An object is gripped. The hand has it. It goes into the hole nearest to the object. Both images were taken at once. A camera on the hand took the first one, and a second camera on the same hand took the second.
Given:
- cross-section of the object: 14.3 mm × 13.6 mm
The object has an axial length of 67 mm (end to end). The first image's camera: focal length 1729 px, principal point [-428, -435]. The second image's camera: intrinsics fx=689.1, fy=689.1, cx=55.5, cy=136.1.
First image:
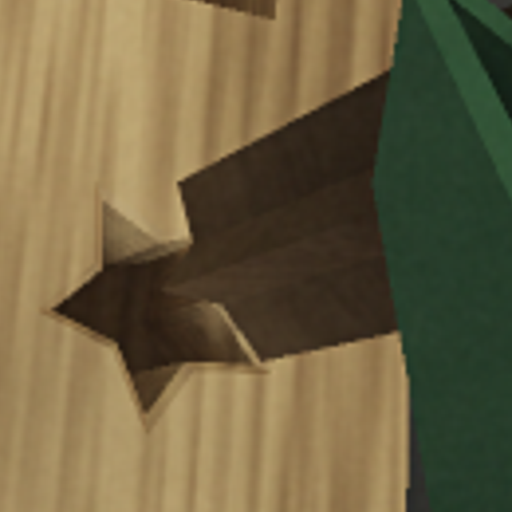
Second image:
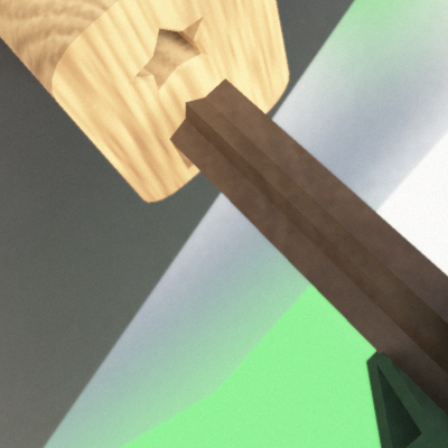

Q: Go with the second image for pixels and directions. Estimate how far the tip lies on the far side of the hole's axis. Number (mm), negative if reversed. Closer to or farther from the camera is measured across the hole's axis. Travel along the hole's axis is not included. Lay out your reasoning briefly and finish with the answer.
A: The second image: tip at [201, 112], hole at [173, 56]
The first image: tip at [243, 260], hole at [157, 301]
Let g be the gap along the axis, d the offset away from the second image's camera, and s the offset downward in the second image
s ≈ 3.8 mm
In the second image it looks 10.4 mm out along the axis: 0.87 g + 0.49 d - 0.01 s = 10.4
In the first image it looks -0.8 mm across the axis (down is positive): -0.93 d + 0.36 s = -0.8
Solving: g = 10.7 mm, d = 2.3 mm
Final answer: +2.3

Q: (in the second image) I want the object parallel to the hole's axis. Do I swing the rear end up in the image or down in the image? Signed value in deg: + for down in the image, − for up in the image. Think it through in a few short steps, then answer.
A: Tip at [201, 112]
50 mm back along its center line: [441, 340]
If it were straight, that would be at [439, 341]
The difference has a component of 2.6 px up in the image
At about 7.37 px/mm, that's 2.6 / 7.37 = 0.4 mm
Its rear end leans asin(0.4 / 50) = 0° that way
Final answer: 0

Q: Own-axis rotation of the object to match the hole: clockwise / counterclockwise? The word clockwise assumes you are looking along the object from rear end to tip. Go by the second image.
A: clockwise
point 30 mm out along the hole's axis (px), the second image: [294, 169]
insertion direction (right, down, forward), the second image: [-0.55, -0.65, 0.52]
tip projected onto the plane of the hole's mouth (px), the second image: [163, 75]
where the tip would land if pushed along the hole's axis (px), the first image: [198, 276]

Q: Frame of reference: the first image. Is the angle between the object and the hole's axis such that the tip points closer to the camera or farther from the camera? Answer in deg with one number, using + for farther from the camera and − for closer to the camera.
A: 0

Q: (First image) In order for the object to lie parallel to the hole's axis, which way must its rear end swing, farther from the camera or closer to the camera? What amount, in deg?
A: 0 deg
